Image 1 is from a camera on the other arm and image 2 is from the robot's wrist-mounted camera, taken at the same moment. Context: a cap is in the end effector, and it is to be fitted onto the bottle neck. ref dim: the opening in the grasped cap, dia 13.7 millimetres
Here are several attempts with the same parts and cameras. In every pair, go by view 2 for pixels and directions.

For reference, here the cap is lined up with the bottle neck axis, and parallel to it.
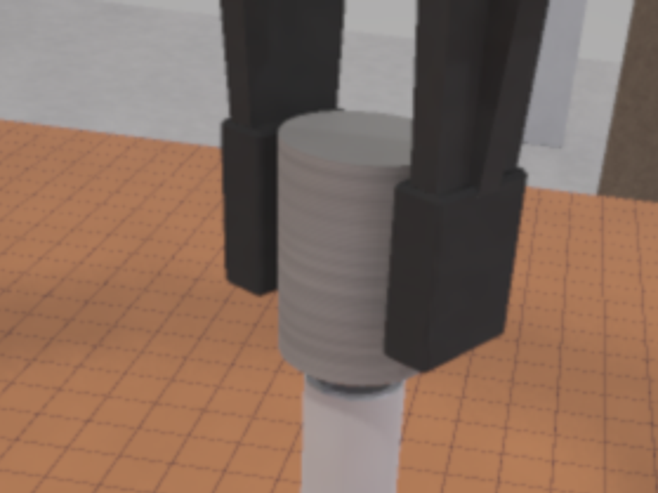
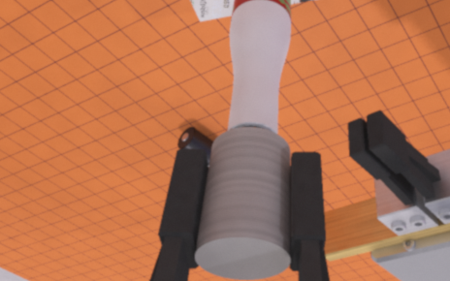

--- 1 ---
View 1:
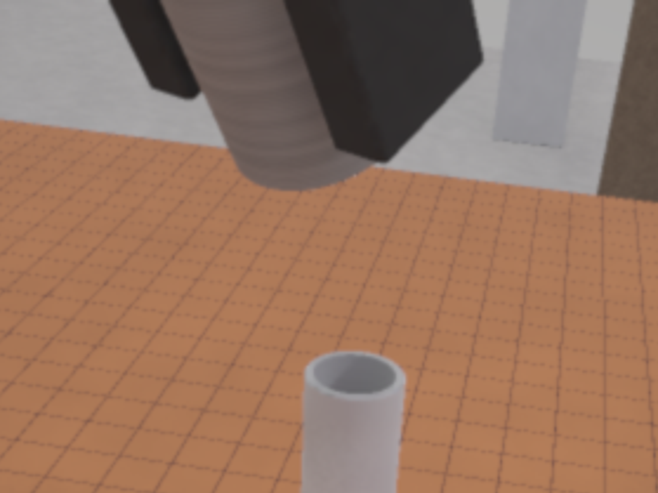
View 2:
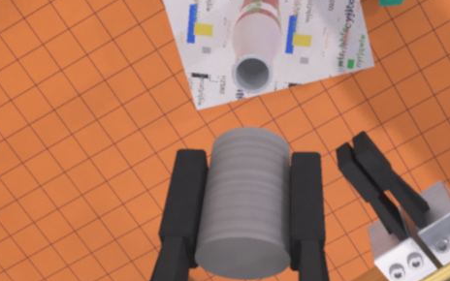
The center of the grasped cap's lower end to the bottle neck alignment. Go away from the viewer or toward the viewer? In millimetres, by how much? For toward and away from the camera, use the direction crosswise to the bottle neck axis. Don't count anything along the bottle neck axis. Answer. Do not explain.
7.6 mm toward

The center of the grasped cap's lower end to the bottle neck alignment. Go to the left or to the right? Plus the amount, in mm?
1.8 mm left

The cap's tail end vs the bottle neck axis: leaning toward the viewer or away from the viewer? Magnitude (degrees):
27.0° away
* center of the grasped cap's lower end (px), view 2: [251, 150]
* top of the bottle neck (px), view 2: [252, 74]
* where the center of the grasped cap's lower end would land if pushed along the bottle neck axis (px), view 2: [255, 99]

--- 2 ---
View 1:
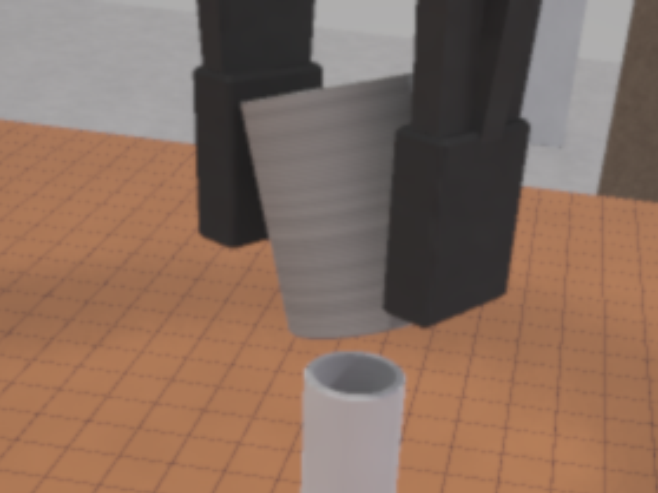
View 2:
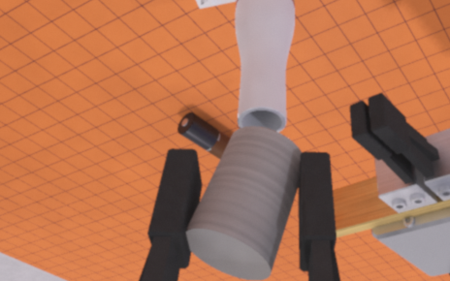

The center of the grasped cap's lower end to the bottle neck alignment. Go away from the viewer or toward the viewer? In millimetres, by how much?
0.0 mm

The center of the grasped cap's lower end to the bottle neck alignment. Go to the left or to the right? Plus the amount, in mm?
1.5 mm left

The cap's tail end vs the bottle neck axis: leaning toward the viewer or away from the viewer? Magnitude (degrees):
0.6° toward
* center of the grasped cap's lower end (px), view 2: [267, 151]
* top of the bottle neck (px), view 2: [261, 122]
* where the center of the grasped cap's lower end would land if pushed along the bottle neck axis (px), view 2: [268, 123]

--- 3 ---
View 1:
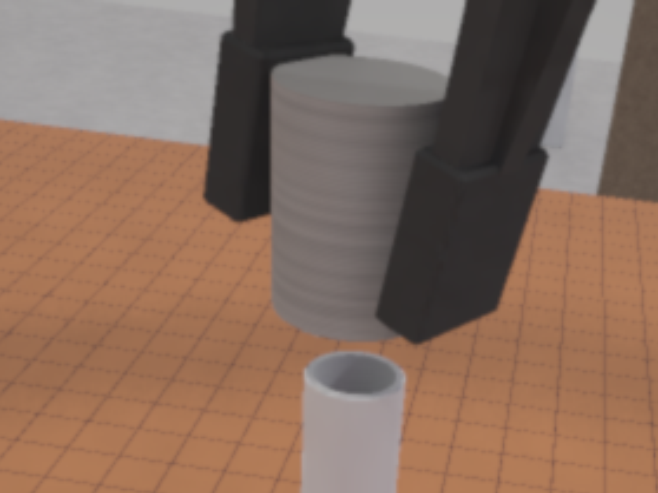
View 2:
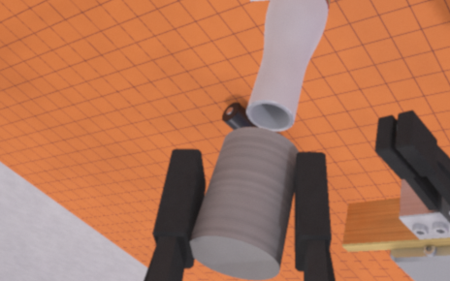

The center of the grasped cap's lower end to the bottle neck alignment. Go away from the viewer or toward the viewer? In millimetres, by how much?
0.9 mm toward

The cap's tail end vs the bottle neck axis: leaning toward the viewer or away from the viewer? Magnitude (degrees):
0.1° toward
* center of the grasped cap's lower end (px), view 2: [261, 150]
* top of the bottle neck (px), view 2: [270, 116]
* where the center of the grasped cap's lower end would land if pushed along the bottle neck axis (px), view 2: [270, 119]

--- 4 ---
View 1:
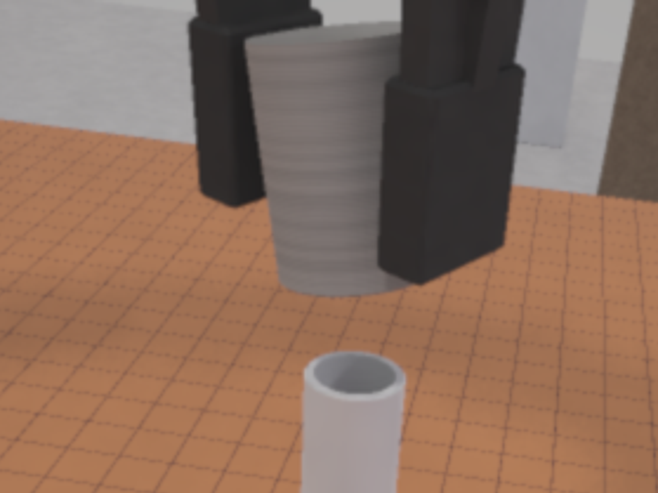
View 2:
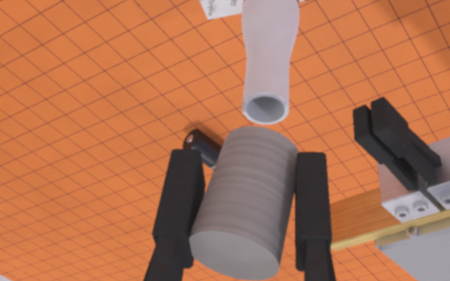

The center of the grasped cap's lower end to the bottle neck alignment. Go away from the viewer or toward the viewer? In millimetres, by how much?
0.1 mm away

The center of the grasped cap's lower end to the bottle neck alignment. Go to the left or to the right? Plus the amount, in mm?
0.2 mm right

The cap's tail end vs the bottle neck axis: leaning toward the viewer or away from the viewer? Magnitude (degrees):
1.1° away
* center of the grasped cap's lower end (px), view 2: [262, 151]
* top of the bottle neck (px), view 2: [265, 109]
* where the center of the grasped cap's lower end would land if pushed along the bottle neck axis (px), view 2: [264, 109]
